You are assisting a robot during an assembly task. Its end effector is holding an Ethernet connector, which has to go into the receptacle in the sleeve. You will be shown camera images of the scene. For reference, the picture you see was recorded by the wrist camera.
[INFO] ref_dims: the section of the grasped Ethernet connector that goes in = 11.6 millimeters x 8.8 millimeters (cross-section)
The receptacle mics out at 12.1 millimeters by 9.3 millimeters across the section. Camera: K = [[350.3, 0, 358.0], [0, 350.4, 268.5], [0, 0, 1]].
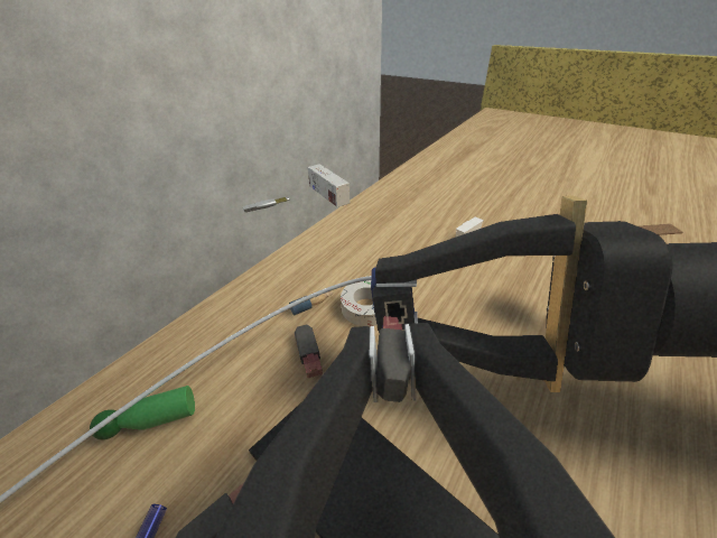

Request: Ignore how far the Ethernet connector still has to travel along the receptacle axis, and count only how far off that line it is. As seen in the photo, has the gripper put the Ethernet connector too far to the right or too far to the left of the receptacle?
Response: It has put it too far to the left.
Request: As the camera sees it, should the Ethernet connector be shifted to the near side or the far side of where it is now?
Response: the far side
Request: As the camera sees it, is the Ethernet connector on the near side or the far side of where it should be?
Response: the near side
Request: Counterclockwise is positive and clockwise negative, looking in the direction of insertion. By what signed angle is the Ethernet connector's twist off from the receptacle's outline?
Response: -14°
